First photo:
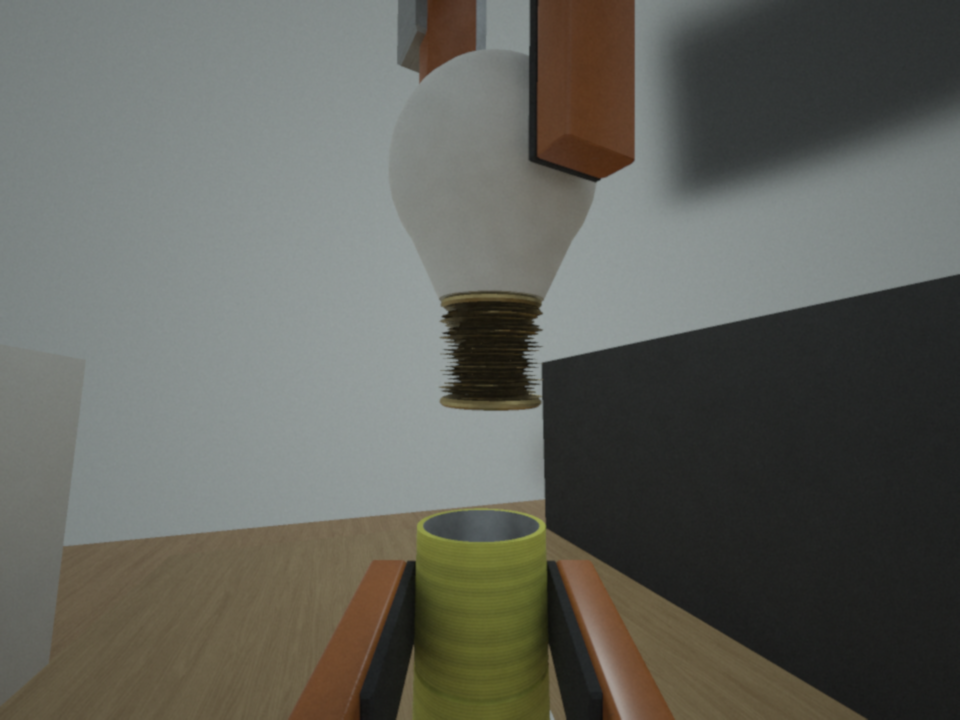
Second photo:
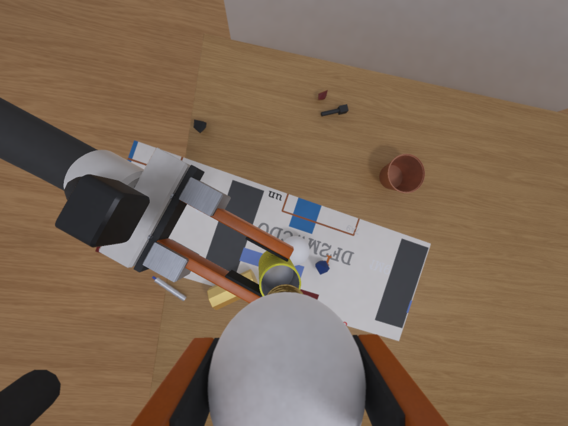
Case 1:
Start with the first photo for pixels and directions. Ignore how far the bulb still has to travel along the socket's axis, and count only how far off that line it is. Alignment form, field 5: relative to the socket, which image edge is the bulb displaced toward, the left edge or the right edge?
Right edge
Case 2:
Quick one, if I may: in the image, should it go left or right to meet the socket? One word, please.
left
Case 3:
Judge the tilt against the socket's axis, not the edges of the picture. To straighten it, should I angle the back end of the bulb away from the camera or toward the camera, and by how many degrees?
Away from the camera, 7 degrees
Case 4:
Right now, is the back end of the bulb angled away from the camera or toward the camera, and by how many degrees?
Toward the camera, 7 degrees
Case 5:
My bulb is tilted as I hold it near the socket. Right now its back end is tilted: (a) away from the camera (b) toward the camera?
b
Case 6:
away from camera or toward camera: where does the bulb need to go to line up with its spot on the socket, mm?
toward camera, 1.4 mm
